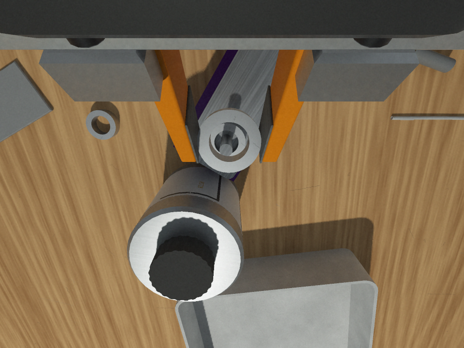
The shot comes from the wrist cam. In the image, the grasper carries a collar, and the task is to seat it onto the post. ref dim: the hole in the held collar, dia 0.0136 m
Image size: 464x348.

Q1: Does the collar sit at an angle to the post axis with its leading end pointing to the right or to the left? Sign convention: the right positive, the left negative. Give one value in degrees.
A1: 0
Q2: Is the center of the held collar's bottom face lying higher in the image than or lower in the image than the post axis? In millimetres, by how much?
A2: 12 mm higher
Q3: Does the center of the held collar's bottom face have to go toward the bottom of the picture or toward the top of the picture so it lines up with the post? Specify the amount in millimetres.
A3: 12 mm down
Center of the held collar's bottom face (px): [229, 138]
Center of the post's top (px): [226, 150]
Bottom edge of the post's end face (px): [226, 156]
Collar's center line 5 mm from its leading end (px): [229, 141]
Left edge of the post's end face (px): [219, 150]
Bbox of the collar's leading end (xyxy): [199, 107, 258, 166]
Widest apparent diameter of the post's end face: 13 px
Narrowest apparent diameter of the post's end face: 13 px
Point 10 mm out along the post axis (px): [225, 156]
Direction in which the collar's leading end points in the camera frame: [0.00, -0.35, 0.94]
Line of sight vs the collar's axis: 12 deg
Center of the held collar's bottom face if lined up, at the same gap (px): [224, 169]
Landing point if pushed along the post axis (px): [229, 125]
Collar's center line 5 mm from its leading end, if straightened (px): [229, 141]
